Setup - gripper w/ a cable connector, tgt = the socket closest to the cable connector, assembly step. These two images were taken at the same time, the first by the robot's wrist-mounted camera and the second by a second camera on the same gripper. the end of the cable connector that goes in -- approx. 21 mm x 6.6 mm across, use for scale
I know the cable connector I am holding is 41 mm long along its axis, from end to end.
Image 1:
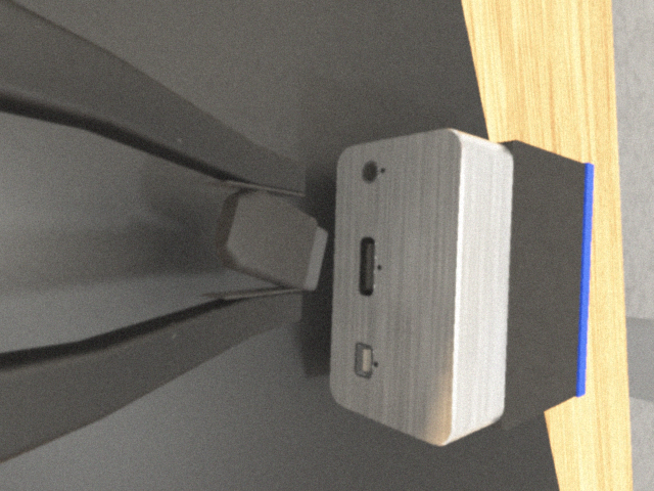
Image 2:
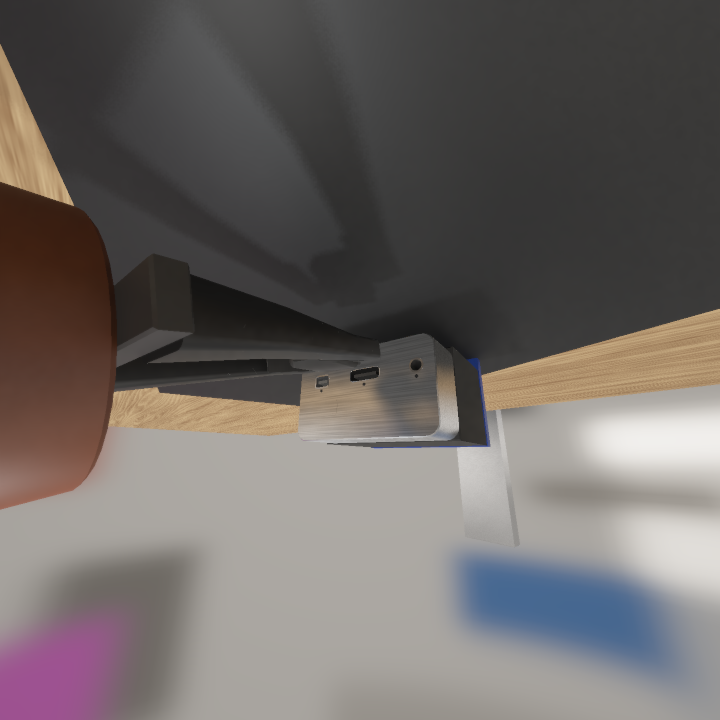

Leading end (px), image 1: (314, 260)
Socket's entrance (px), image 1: (366, 266)
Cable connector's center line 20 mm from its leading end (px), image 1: (276, 243)
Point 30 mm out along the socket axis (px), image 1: (304, 267)
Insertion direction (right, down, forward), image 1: [0.75, 0.02, 0.66]
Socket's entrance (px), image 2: (364, 374)
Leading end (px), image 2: (342, 362)
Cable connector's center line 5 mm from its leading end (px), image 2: (339, 361)
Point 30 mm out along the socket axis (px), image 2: (333, 361)
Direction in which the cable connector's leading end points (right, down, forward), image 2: [0.31, 0.11, 0.94]
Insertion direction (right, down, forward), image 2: [0.57, 0.27, 0.78]
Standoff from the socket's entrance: 25.4 mm
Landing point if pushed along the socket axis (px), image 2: (367, 373)
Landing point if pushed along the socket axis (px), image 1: (366, 259)
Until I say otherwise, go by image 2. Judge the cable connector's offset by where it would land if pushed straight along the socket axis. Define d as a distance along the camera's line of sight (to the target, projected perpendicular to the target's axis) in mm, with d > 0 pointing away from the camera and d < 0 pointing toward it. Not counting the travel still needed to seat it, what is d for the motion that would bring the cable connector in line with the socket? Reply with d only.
2.1
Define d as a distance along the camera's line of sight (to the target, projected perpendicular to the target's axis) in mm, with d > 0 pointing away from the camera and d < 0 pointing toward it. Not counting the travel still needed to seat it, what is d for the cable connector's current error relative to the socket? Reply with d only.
-2.1
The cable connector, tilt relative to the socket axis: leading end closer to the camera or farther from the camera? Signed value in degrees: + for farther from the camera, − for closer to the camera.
20
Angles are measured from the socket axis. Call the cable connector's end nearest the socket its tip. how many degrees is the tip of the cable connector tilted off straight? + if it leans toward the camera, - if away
-20°
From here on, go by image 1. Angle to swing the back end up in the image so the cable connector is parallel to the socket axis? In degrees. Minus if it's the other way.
-15
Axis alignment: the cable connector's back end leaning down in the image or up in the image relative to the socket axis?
Up
